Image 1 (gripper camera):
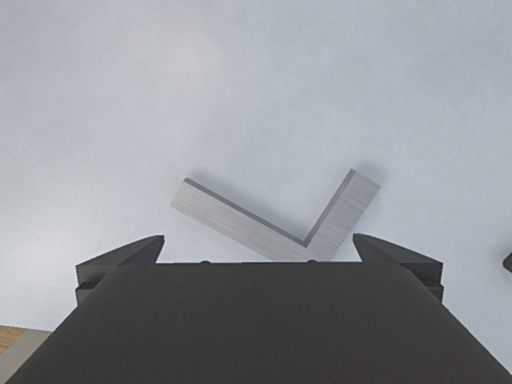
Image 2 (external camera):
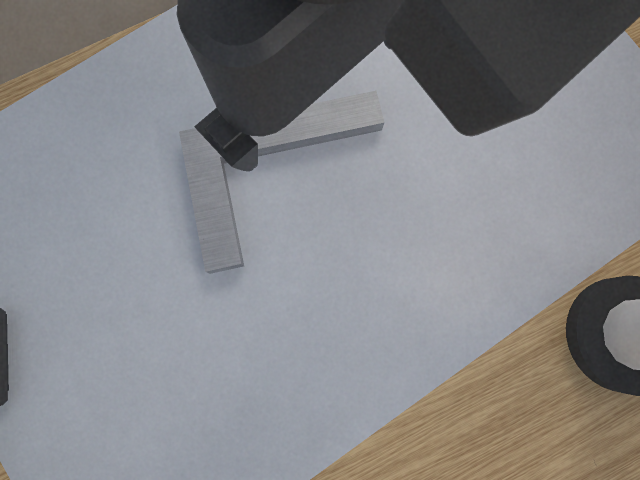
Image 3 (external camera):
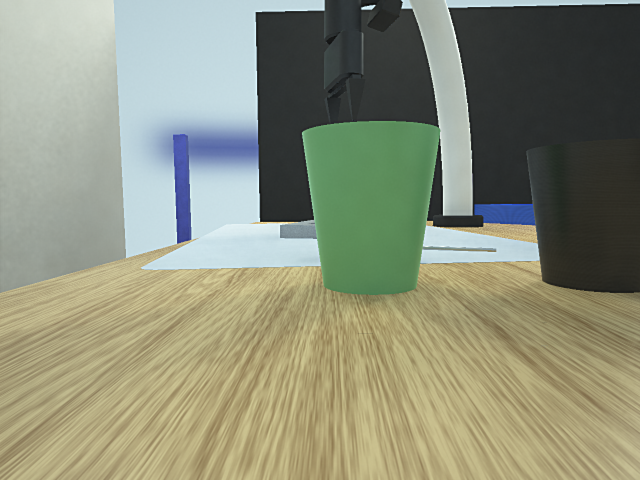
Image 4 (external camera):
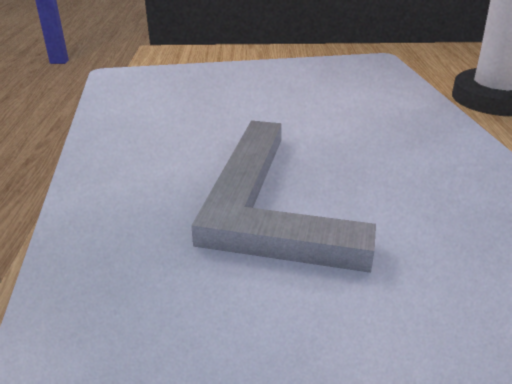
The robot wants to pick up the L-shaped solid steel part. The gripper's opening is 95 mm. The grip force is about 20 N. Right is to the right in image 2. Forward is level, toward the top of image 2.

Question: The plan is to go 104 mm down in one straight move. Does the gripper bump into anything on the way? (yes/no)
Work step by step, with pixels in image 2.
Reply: Path of the gripper's tip: (322, 104) to (320, 164)
Height above the table: 157 mm to 53 mm
Nothing is in the way.
Answer: no
